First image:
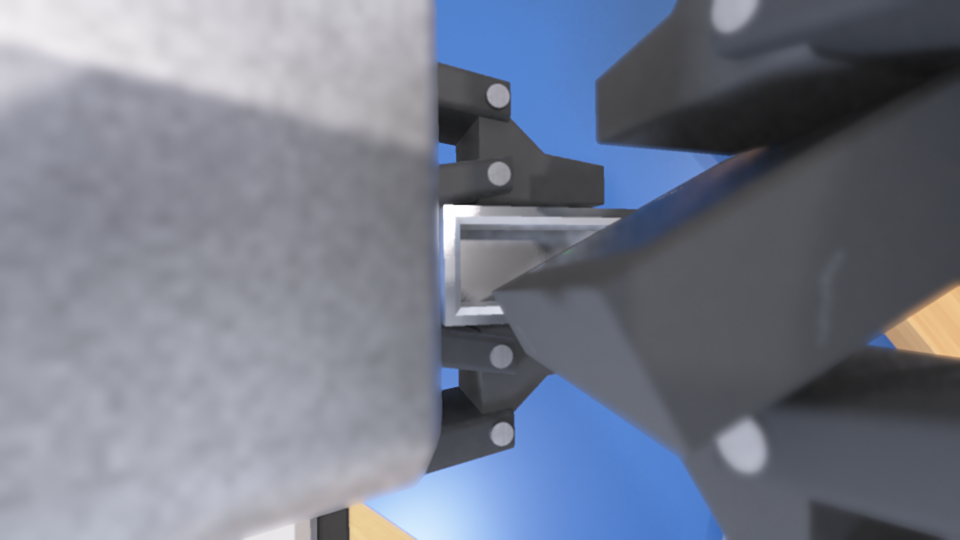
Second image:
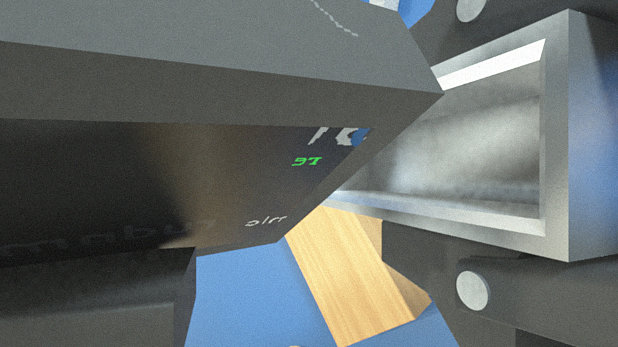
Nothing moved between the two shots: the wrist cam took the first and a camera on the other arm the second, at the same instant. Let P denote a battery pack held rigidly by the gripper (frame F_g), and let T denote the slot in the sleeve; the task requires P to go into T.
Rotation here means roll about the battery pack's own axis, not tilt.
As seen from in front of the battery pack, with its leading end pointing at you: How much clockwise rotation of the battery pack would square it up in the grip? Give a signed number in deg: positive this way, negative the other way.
-28
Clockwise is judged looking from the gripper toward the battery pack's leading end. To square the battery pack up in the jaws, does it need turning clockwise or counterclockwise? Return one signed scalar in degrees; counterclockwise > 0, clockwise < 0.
-28
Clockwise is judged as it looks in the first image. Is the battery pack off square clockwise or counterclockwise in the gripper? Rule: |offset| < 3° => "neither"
counterclockwise
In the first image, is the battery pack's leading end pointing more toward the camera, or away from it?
away
